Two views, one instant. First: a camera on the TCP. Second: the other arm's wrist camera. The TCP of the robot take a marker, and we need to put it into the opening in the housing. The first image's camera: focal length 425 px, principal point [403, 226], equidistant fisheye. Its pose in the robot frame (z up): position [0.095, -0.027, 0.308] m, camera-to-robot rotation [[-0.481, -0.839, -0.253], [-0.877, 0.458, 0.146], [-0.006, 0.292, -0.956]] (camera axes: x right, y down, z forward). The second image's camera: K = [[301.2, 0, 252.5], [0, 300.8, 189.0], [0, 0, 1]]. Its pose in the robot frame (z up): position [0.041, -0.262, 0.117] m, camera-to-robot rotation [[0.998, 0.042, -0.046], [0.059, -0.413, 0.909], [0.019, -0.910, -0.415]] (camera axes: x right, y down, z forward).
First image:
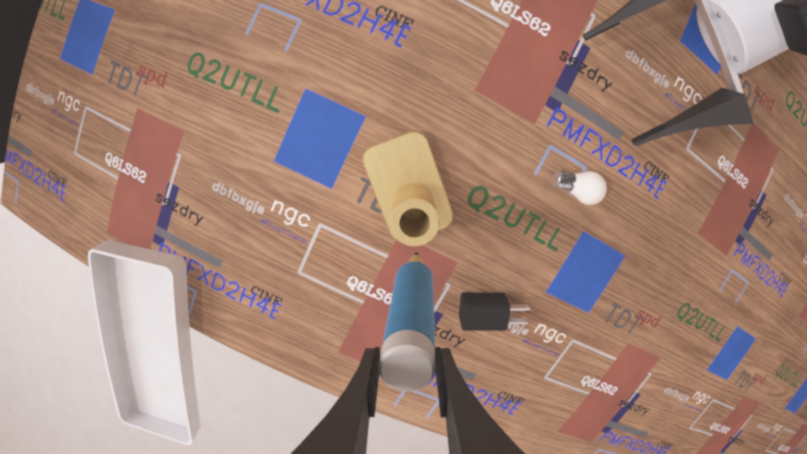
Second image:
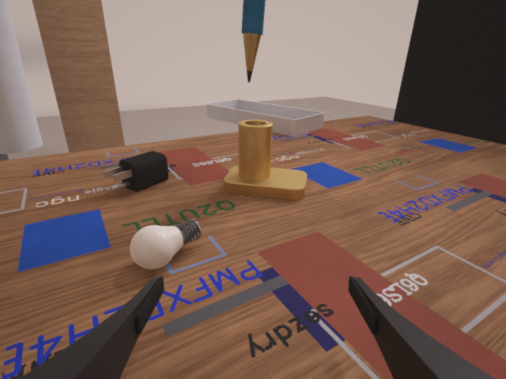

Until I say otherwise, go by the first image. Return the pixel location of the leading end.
[416, 253]
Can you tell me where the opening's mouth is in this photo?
[414, 223]
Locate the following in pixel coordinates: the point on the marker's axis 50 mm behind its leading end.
[413, 290]
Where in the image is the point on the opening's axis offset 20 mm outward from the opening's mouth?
[415, 233]
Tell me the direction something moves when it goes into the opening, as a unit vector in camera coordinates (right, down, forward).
[0.01, -0.29, 0.96]
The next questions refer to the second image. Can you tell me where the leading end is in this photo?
[248, 82]
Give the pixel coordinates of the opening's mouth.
[255, 123]
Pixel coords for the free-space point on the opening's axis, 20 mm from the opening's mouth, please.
[256, 99]
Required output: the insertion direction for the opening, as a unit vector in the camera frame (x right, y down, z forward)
[-0.02, 0.91, 0.41]
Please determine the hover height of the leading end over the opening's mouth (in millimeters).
33.4 mm
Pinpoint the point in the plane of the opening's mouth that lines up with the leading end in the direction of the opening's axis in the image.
[248, 122]
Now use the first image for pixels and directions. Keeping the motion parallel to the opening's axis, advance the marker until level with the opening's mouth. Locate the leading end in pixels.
[415, 234]
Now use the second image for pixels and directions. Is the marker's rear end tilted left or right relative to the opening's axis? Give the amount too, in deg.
right, 3°
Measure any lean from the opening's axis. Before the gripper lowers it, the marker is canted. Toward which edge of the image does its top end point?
Right
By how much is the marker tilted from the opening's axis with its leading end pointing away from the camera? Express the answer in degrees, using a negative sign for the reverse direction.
-1
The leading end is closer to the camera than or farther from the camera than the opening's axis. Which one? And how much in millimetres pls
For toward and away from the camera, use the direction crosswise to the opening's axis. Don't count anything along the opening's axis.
farther, 3.5 mm
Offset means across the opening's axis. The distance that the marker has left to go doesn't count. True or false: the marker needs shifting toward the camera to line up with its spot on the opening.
True
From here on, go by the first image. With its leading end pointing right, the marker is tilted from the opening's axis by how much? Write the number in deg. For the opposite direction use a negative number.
3
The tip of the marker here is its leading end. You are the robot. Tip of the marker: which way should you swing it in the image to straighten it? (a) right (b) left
b
